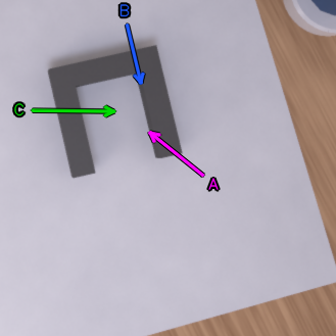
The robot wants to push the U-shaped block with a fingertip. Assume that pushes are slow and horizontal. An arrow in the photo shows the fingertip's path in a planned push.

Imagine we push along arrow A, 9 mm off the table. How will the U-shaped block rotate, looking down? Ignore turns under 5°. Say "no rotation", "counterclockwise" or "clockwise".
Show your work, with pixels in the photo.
The push goes from [202, 175] to [150, 132].
In the photo, it goes mostly left.
The center of mass is at [111, 101].
The push's line passes through the center of mass.
Pushing left, through the center of mass, slides it with almost no turn.
Answer: no rotation
